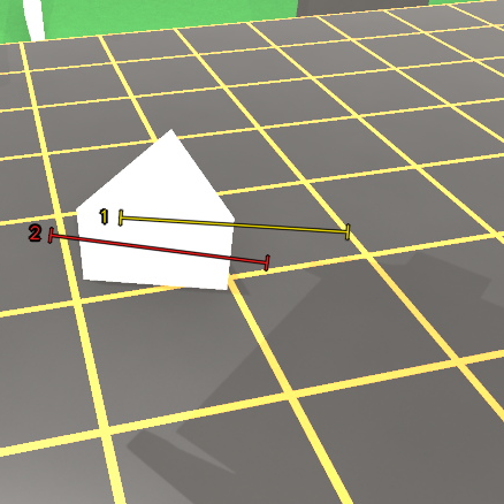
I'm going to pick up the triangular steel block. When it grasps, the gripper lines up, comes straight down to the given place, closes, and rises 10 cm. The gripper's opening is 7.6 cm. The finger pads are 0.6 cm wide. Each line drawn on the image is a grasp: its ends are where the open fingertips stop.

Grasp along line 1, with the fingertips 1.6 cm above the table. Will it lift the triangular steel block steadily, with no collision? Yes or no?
No
